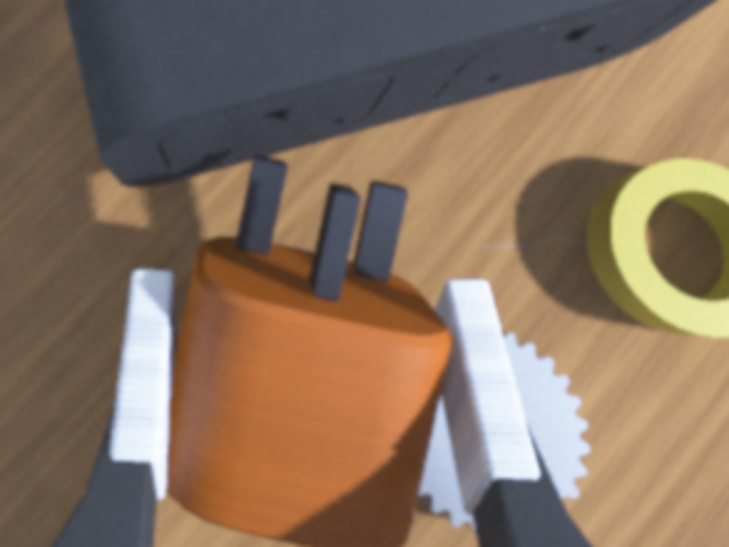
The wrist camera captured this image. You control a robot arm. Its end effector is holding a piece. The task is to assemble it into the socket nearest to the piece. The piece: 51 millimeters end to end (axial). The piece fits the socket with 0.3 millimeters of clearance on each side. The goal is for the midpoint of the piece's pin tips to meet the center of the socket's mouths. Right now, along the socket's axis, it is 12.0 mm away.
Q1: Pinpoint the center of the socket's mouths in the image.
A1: [272, 128]
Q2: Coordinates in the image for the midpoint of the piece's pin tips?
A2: [338, 179]
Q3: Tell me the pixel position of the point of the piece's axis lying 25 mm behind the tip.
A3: [307, 322]
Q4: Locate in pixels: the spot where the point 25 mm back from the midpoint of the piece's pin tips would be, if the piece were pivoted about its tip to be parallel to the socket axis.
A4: [388, 330]
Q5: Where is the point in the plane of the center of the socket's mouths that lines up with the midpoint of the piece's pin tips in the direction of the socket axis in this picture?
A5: [316, 114]
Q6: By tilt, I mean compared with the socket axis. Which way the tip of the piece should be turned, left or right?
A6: It should be turned to the left.
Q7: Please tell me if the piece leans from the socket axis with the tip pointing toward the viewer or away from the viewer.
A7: toward
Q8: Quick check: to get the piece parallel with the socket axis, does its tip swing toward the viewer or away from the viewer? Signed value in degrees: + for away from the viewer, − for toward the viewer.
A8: 16.7
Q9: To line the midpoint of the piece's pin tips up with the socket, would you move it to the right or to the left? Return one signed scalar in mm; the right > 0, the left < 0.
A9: -8
